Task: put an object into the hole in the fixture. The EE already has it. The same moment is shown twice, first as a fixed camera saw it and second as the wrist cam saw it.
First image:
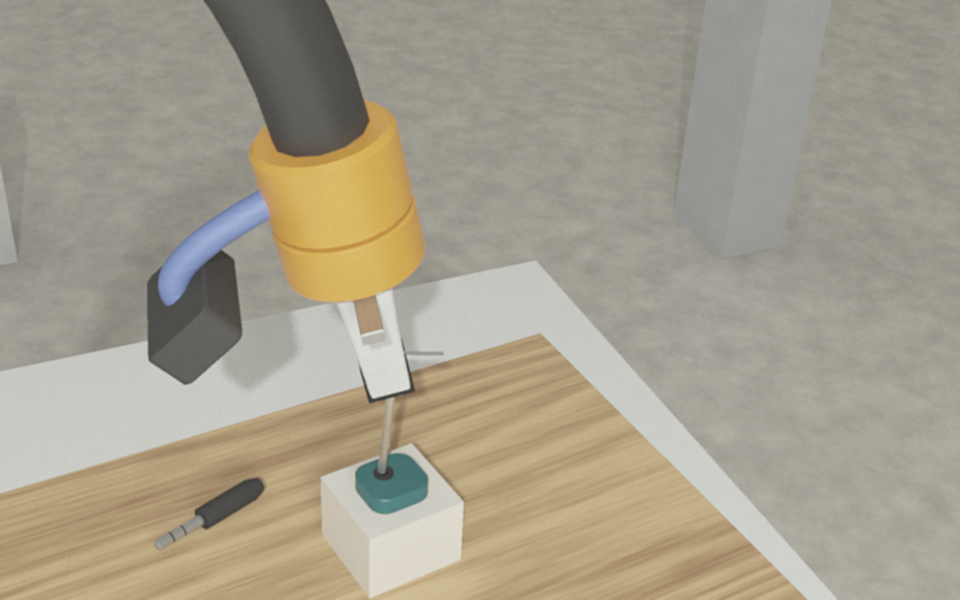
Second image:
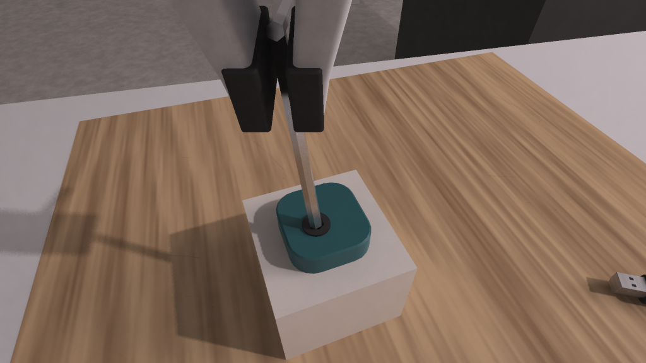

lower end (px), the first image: [381, 471]
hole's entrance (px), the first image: [383, 472]
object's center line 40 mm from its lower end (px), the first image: [389, 406]
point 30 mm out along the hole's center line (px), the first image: [384, 428]
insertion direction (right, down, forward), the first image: [-0.05, 0.83, 0.56]
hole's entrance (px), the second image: [316, 223]
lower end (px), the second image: [315, 224]
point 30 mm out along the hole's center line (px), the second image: [313, 165]
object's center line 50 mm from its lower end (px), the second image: [291, 103]
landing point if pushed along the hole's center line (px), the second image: [315, 225]
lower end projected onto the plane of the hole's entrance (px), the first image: [381, 472]

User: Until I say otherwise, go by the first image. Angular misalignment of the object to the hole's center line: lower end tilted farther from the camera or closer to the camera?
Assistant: closer

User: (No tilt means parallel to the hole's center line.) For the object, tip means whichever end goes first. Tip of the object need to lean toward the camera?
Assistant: No

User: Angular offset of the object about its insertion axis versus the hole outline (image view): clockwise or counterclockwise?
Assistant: clockwise

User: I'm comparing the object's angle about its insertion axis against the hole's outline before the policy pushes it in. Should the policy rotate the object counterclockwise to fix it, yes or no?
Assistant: Yes.

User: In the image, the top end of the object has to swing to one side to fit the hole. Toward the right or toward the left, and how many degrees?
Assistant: Toward the left, 5°

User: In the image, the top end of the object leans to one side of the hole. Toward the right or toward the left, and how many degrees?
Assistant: Toward the right, 5°

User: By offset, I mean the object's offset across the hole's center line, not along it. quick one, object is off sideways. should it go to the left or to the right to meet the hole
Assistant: to the right

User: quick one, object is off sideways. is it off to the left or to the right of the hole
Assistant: to the left

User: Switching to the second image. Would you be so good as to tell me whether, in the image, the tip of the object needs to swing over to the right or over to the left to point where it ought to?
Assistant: It needs to swing 6° over to the left.

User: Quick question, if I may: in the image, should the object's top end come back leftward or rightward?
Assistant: It should come back 6° rightward.
